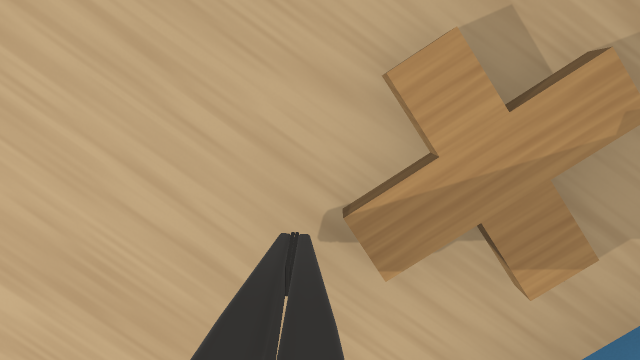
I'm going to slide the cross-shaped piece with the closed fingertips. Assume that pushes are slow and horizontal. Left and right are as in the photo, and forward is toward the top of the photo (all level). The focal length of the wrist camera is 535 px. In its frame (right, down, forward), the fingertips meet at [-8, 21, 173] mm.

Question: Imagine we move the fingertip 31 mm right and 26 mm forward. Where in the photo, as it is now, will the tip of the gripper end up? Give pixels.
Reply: [392, 165]

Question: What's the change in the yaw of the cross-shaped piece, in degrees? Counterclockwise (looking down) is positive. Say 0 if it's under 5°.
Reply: -13
